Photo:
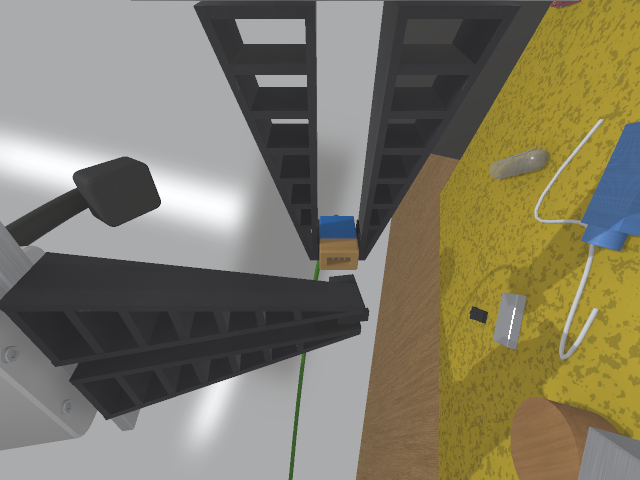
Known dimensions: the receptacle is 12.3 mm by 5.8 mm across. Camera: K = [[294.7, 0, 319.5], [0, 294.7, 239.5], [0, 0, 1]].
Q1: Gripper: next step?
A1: Tilt the gripped connector's tail end 9° left and 4° away from the camera, pivoting on its leading end. Shift the gripped connector 1.0 mm towards the camera. Then push it straight in.

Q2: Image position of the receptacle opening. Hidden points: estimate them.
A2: x=338, y=261

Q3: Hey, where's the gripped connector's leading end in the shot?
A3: x=341, y=279

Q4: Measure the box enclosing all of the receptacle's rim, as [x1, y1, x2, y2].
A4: [326, 257, 351, 265]

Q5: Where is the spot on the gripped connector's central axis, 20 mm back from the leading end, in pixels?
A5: x=350, y=311

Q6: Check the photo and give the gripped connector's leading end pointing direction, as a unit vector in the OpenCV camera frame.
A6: [-0.15, -0.58, 0.80]

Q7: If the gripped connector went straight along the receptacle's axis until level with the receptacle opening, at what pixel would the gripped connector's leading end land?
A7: x=339, y=262
